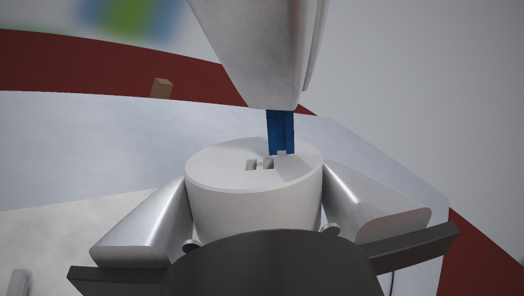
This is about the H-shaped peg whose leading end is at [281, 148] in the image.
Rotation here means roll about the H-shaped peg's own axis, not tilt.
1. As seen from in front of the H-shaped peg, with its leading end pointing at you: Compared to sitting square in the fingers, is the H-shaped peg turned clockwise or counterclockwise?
Clockwise
